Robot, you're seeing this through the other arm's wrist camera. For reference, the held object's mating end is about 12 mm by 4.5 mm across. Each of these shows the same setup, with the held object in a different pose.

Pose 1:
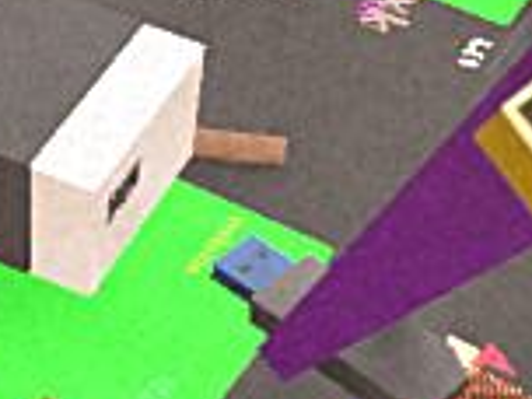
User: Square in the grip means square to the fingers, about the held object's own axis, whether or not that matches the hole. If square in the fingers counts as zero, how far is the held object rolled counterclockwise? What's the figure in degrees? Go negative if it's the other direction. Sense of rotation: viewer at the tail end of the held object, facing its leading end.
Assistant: 0
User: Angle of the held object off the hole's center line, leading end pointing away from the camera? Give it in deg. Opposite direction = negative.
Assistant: +14
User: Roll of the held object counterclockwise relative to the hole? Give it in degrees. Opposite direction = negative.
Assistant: 0
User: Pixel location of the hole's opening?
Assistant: (123, 191)

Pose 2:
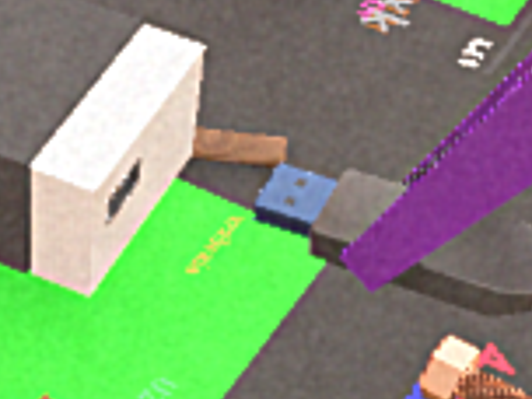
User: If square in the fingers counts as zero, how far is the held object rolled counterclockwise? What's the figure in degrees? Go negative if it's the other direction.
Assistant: +21
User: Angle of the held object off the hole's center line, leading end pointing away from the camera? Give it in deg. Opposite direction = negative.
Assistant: +2
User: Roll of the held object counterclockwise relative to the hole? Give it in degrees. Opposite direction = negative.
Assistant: +2
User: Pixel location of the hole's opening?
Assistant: (123, 191)

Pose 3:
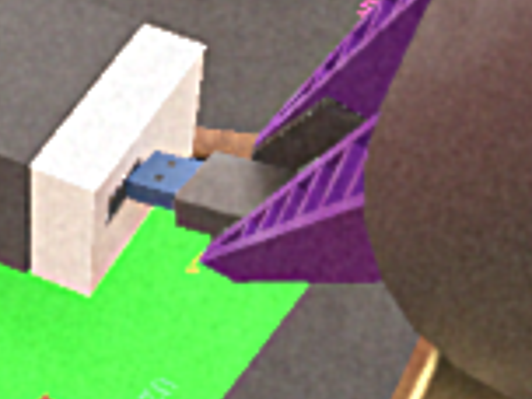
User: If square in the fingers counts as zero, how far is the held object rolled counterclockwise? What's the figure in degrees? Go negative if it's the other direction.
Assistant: -30
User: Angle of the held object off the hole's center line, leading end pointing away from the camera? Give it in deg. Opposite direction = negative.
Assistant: +9
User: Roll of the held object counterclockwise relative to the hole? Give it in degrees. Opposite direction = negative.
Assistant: -4
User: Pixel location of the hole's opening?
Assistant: (123, 191)

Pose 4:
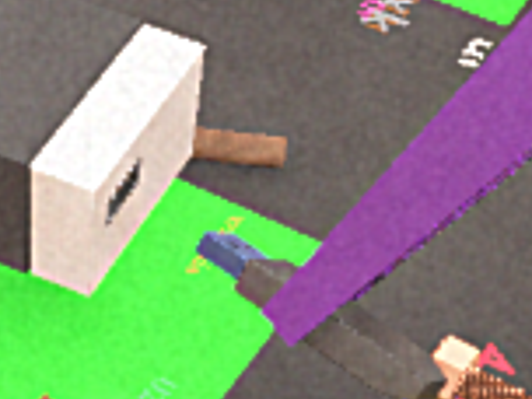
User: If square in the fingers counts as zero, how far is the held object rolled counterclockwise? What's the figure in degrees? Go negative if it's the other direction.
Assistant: +1
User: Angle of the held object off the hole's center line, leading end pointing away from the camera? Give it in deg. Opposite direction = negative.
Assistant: +13
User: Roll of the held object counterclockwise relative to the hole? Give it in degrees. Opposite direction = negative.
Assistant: -35
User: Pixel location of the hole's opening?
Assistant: (123, 191)
